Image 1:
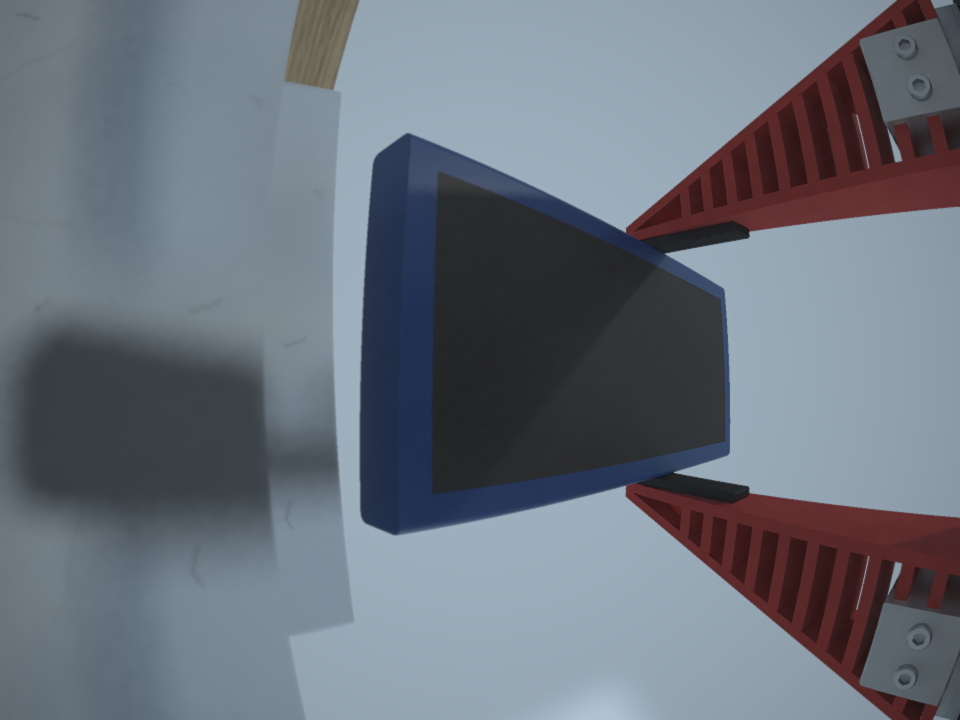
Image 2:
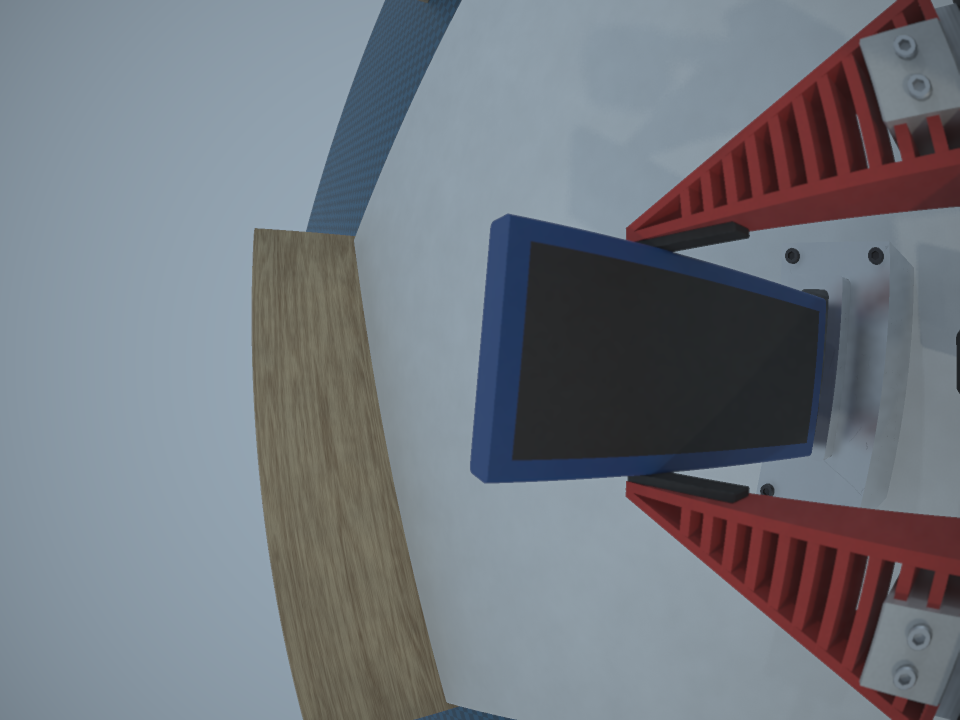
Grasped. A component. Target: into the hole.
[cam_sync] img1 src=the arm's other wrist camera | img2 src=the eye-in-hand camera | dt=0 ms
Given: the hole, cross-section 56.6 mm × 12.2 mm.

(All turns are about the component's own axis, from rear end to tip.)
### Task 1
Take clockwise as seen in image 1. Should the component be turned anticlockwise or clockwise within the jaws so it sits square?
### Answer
Clockwise
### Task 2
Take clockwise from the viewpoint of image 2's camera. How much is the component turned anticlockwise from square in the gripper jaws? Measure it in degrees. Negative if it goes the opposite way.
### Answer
-3.7
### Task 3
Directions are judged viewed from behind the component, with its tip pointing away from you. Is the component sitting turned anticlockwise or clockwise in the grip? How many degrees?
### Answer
Clockwise, 3.7°
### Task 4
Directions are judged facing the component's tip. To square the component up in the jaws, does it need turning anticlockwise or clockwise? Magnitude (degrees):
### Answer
Clockwise, 3.7°
